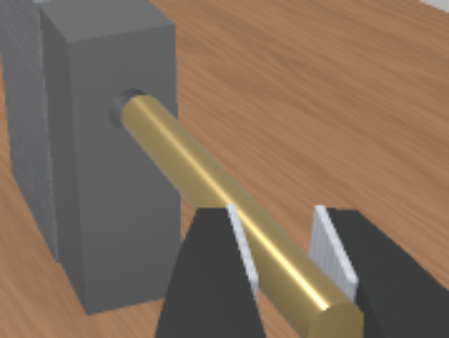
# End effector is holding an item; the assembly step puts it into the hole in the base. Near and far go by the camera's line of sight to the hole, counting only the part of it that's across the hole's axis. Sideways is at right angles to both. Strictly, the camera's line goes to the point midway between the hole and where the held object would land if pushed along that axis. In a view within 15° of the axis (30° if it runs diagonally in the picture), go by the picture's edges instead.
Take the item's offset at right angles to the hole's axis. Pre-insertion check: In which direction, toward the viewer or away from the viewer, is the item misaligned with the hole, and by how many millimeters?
Toward the viewer, 4 mm

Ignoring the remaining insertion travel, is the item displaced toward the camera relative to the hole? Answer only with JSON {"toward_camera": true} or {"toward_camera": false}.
{"toward_camera": true}

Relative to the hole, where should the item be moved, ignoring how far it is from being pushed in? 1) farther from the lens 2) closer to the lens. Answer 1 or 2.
1

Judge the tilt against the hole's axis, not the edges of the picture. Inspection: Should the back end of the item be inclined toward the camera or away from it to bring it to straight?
The back end should be inclined 2° away from the camera.

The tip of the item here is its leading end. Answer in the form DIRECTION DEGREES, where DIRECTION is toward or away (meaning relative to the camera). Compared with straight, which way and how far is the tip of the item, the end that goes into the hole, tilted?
away 2

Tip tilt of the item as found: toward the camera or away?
As found, the tip is tilted 2° away from the camera.
